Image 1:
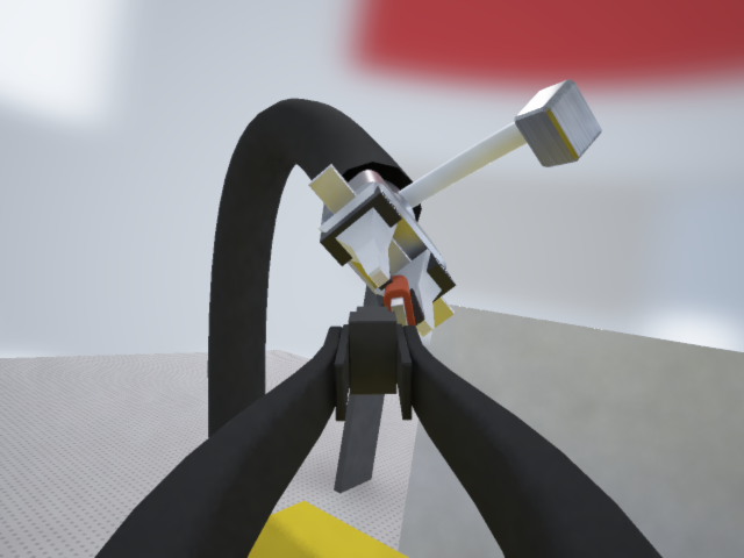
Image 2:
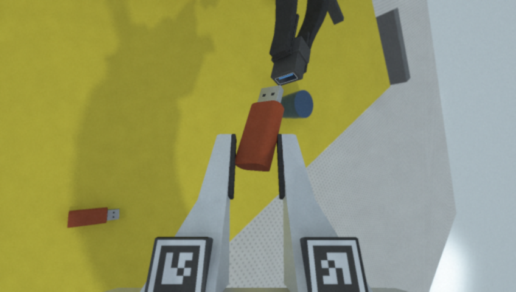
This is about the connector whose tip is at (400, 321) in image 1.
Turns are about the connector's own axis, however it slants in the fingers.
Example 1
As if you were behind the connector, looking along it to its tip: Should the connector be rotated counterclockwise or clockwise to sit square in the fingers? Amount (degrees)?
clockwise, 29 deg
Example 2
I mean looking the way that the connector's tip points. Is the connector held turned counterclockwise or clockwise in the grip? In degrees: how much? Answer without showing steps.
counterclockwise, 29 deg
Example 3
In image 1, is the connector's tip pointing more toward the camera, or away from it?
toward
